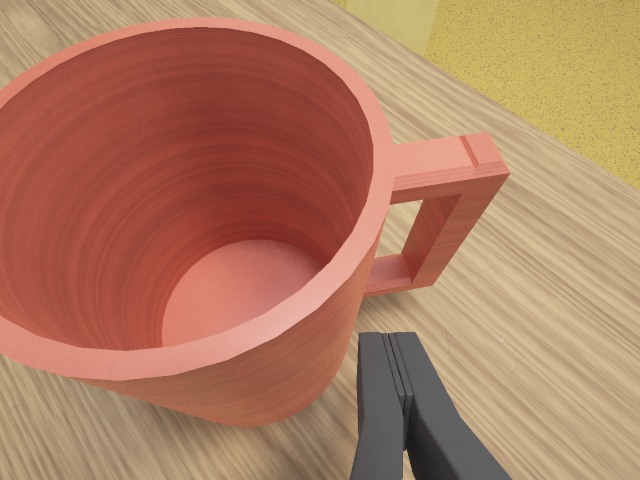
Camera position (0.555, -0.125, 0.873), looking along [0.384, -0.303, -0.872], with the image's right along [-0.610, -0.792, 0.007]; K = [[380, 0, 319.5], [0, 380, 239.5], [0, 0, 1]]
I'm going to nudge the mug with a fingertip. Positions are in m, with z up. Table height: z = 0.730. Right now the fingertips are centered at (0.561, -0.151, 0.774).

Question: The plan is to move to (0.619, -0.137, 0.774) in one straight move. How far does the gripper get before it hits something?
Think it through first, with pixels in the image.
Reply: Path of the gripper's tip: (385, 358) to (221, 231)
Height above the table: 0.044 m to 0.044 m
After 0.003 m, a finger hits the mug at (350, 326).
Answer: About 0.003 m

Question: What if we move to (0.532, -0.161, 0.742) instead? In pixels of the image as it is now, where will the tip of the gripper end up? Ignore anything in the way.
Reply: (455, 437)

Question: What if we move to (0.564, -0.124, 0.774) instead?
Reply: (292, 418)

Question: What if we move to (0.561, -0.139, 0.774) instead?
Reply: (347, 390)

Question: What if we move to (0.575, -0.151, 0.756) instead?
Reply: (346, 334)

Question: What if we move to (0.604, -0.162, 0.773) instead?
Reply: (316, 224)
